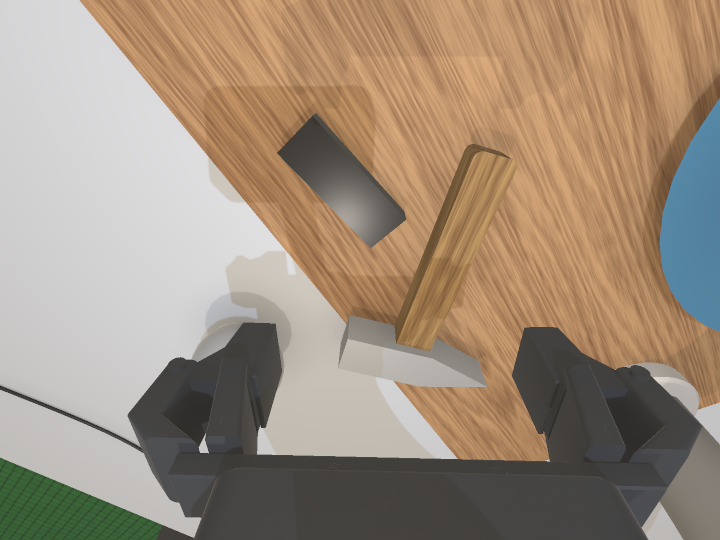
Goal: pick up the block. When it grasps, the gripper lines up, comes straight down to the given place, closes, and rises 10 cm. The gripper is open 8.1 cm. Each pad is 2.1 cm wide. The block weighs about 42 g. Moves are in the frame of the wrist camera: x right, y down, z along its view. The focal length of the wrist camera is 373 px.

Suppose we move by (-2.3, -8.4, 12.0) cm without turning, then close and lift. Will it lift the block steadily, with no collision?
Yes

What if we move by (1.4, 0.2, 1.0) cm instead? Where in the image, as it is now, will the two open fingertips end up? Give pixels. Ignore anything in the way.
(323, 347) and (543, 351)

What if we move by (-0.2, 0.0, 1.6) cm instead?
(283, 339) and (494, 342)

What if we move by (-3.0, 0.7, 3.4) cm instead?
(228, 347) and (414, 350)

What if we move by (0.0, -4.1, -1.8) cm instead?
(266, 222) and (543, 224)

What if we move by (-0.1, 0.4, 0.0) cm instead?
(276, 359) and (514, 363)

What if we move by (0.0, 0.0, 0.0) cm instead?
(279, 348) and (517, 352)

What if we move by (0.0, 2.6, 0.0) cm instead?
(279, 424) and (517, 429)
